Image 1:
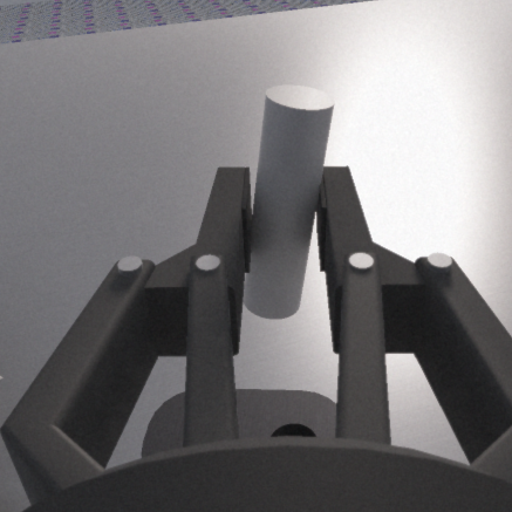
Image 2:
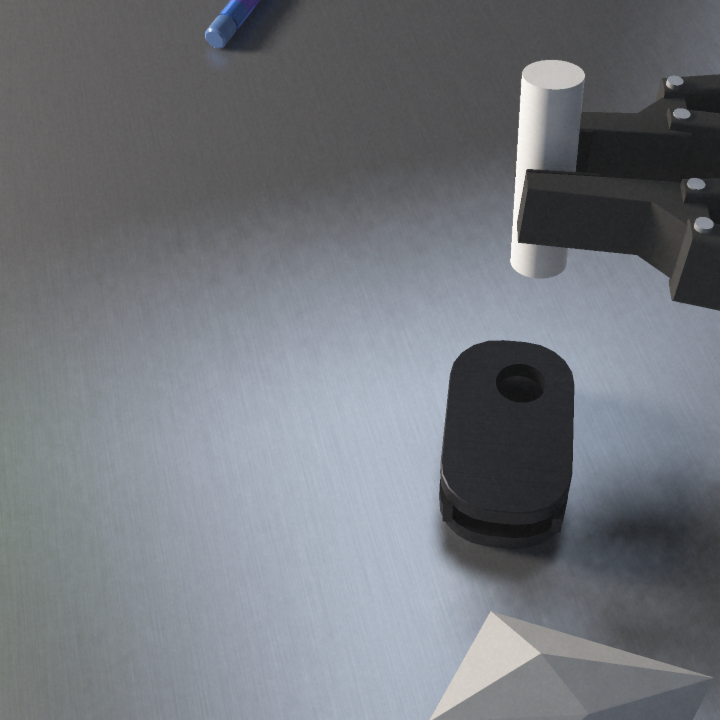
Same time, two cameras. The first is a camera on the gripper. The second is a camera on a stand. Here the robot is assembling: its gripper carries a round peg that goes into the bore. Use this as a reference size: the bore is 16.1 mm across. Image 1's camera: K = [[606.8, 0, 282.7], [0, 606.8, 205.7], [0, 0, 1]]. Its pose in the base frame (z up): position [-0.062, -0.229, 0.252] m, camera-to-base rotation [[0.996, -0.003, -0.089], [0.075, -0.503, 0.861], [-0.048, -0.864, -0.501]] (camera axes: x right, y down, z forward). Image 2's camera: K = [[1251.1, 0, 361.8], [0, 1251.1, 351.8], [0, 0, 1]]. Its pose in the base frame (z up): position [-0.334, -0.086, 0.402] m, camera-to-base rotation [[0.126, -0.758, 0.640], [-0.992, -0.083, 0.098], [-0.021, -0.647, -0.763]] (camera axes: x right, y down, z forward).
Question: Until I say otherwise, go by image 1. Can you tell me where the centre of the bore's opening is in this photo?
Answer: [293, 443]
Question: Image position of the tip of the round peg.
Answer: [271, 300]
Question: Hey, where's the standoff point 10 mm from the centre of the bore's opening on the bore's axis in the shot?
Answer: [292, 422]
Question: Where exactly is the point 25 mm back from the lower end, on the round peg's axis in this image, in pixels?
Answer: [282, 223]
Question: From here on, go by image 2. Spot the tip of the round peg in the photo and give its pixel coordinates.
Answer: [538, 261]
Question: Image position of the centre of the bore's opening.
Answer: [520, 383]
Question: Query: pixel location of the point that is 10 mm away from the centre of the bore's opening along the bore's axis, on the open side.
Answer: [523, 363]
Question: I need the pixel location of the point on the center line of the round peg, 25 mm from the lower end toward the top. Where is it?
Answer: [544, 187]
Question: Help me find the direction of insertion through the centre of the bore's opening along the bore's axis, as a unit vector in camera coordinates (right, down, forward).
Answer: [0.02, 0.65, 0.76]
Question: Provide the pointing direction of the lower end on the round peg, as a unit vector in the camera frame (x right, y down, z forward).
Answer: [0.03, 0.77, 0.64]
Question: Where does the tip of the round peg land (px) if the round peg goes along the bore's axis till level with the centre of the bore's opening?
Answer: [522, 392]
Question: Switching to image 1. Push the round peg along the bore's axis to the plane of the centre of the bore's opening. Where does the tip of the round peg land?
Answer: [282, 445]
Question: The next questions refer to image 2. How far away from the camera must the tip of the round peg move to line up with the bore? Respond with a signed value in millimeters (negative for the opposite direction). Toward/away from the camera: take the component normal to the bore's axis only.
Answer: +3.6
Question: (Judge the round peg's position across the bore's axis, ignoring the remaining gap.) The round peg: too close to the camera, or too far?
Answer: Too close
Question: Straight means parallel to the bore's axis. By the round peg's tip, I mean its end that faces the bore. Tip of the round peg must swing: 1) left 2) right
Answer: 1
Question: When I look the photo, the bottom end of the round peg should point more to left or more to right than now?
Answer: left
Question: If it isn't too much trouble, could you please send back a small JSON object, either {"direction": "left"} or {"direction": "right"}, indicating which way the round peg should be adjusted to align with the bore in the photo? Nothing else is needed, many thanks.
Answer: {"direction": "left"}
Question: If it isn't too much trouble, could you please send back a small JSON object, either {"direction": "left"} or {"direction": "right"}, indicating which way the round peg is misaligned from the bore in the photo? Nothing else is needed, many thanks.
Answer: {"direction": "right"}
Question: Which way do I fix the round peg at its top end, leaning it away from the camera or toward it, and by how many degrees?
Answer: Toward the camera, 10°
